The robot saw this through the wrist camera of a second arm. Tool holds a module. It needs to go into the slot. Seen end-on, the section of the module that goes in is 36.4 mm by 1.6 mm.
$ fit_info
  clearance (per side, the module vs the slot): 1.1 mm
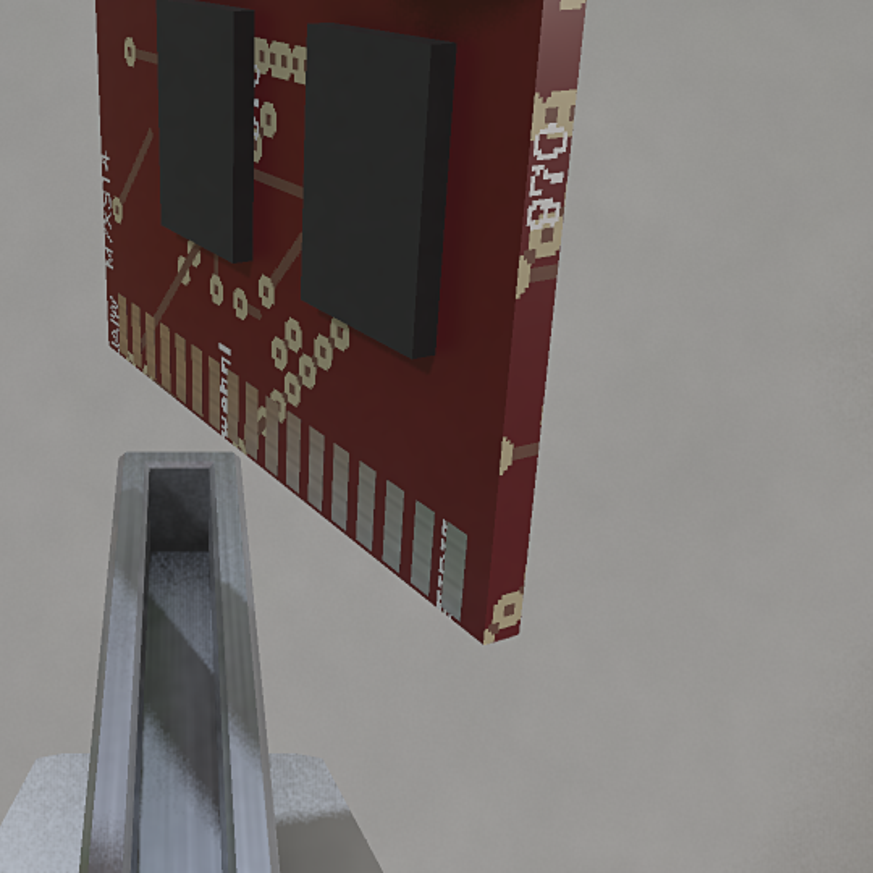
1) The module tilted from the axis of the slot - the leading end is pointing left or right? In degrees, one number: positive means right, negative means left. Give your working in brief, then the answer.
Leading end at (264, 458)
20 mm back along its center line: (269, 26)
If it were straight, that would be at (278, 28)
The difference has a component of 8.0 px left
At about 23.95 px/mm, that's 8.0 / 23.95 = 0.3 mm
Its tail end leans asin(0.3 / 20) = 1° that way, so its leading end points right
Answer: 1
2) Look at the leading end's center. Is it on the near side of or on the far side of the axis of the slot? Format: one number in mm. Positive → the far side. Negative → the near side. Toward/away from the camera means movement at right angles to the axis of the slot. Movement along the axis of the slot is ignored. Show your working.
Leading end at (264, 458), slot at (179, 635)
Gap along the axis ≈ 9.6 mm
Pushed straight in, it lands at (258, 624)
Its miss has a component of 13.3 px to the far side
Scale that way ≈ 11.13 px/mm
Offset = 13.3 / 11.13 = 1.2 mm
Answer: 1.2
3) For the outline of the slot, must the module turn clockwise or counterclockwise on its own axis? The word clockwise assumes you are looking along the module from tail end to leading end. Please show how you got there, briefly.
Across its leading end, its midline runs from (249, 461) to (278, 455)
Matched to the slot, that would run from (247, 458) to (280, 458)
So it's rolled about 25° counterclockwise
Answer: clockwise
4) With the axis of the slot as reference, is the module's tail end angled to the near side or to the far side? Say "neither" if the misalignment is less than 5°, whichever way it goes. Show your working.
If it were straight, the module would be seen about 63° from end-on
It's seen about 66° from end-on
Its tail end leans 66 - 63 = 3° to the far side, so its leading end points to the near side
Answer: neither
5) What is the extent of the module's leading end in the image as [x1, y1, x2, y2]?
[109, 344, 518, 649]
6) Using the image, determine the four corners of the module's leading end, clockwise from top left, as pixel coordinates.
(109, 348), (133, 344), (518, 638), (482, 649)
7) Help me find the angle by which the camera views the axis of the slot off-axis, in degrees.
55°
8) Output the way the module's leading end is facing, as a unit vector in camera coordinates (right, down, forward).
[0.02, 0.92, 0.40]
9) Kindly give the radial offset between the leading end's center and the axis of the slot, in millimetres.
4.2 mm
